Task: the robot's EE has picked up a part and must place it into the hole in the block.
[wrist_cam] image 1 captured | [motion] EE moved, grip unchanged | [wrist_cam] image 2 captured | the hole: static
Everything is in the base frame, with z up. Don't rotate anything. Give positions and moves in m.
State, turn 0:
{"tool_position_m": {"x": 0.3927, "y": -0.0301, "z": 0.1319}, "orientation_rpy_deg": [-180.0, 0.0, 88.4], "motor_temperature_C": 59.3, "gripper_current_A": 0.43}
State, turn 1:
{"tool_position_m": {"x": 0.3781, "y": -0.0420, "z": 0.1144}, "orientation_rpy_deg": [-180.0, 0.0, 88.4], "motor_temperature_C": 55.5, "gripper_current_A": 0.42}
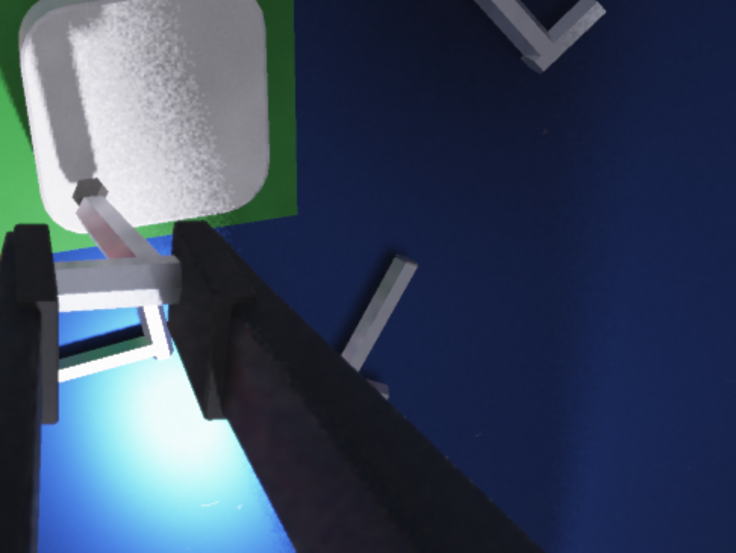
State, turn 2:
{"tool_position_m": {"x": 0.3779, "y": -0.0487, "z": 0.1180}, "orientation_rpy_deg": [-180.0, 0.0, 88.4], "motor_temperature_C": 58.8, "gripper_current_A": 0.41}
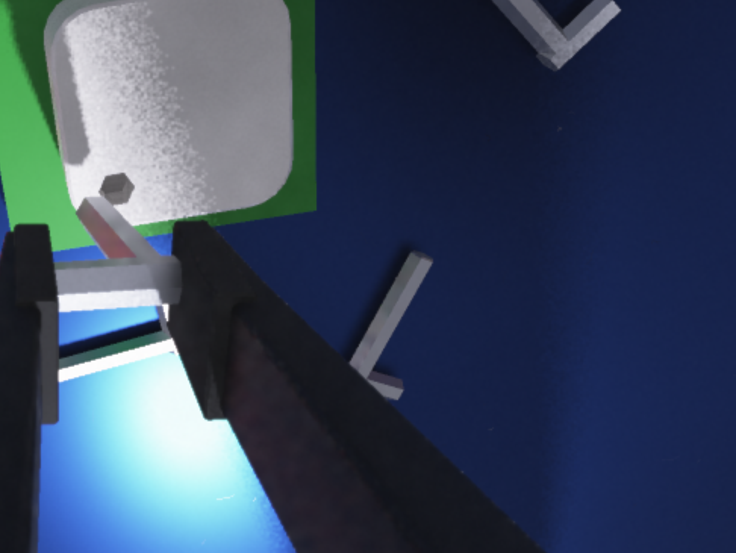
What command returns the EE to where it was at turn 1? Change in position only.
{"x": 0.0002, "y": 0.0067, "z": -0.0036}
